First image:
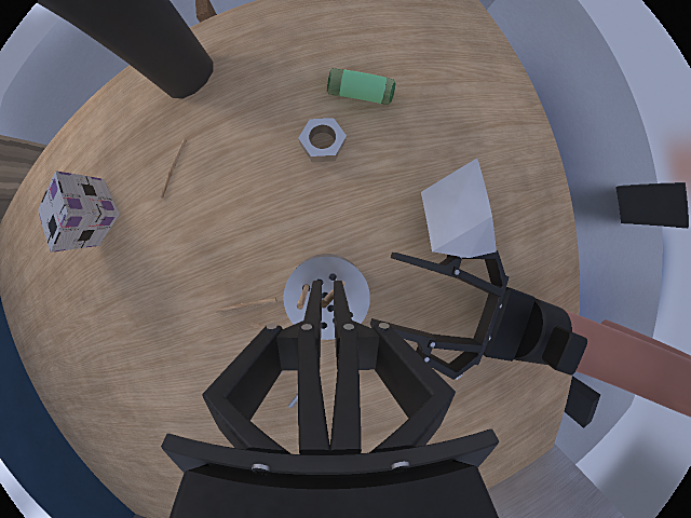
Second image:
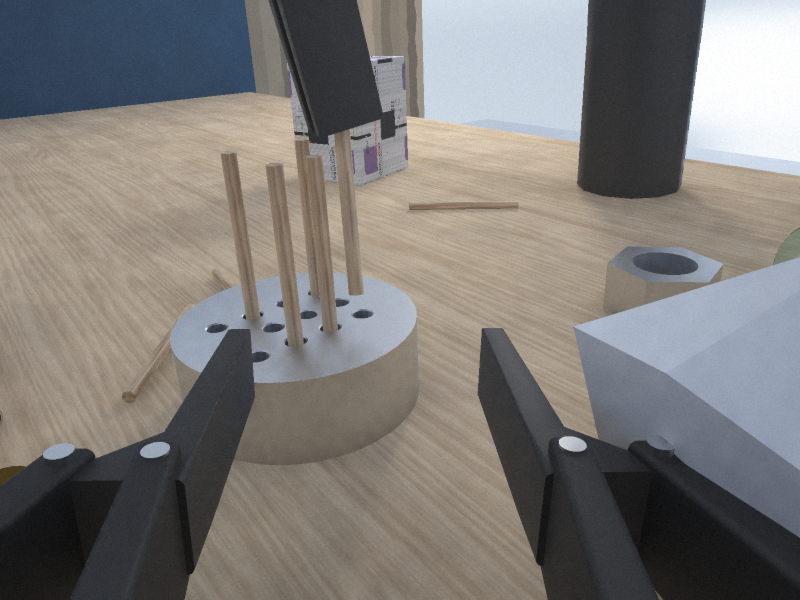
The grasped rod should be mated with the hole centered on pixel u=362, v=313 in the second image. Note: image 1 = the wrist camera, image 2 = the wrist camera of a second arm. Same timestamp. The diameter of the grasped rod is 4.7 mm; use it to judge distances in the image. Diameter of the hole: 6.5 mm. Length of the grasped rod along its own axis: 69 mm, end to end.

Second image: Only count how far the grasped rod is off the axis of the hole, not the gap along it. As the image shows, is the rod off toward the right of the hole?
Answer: No

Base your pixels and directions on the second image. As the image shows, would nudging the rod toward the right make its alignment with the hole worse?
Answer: No

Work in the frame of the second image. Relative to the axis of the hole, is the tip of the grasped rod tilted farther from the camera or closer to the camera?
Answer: closer

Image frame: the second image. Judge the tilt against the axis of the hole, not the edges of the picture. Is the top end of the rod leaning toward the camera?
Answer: No

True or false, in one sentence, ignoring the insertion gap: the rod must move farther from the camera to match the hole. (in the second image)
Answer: True, it must move farther from the camera.

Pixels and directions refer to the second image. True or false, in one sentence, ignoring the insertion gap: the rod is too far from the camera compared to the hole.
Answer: False, it is not too far from the camera.
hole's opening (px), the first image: (332,277)
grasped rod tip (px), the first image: (342,283)
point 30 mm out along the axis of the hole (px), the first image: (333,284)
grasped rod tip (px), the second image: (356,294)
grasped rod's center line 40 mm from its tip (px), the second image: (344,160)
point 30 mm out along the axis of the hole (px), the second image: (356,225)
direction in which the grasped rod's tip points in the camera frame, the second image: [0.07, 0.98, 0.20]
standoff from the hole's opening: 10.9 mm
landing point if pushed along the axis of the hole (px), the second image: (358,325)
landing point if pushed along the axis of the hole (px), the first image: (341,281)

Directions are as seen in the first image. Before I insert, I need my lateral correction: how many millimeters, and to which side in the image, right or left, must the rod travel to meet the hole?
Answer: 7.9 mm, left

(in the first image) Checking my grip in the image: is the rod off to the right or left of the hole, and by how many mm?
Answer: Right, 7.9 mm
